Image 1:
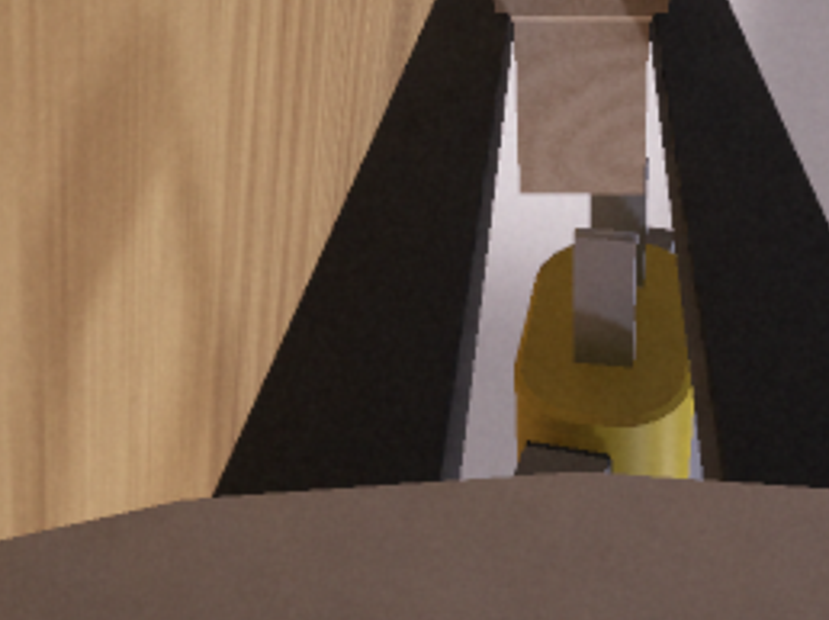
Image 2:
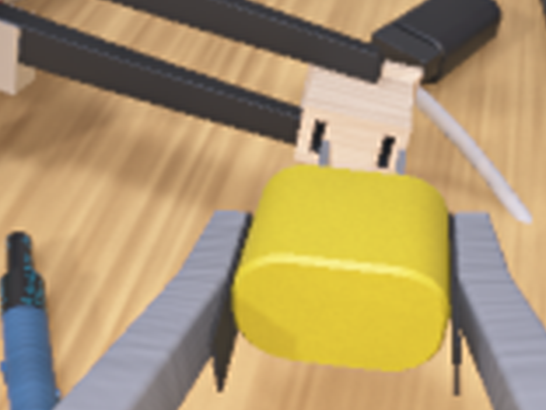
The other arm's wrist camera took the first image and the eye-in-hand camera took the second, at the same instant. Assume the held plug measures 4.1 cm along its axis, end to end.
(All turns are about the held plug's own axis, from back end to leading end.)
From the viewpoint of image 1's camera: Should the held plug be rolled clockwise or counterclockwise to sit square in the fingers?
clockwise
